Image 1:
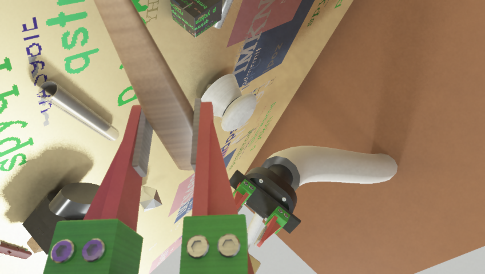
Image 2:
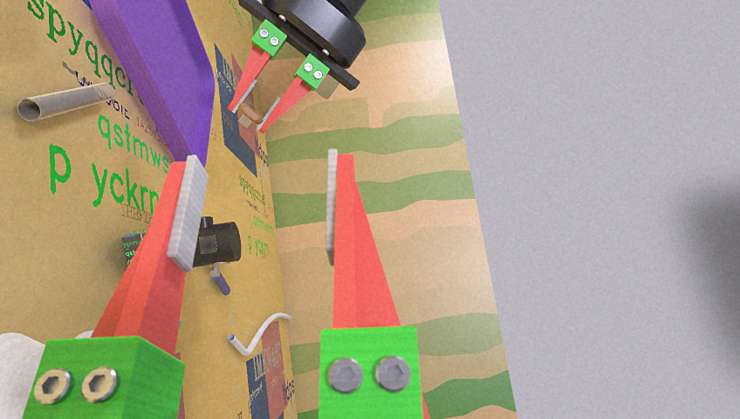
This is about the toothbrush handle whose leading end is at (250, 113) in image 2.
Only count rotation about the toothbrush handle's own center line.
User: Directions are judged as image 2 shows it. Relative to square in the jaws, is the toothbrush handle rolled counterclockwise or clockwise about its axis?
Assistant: Clockwise

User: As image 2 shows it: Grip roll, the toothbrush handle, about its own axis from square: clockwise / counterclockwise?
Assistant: Clockwise

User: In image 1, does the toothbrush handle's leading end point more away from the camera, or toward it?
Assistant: Away

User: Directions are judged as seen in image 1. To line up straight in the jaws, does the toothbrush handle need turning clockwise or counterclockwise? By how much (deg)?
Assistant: Clockwise, 3°
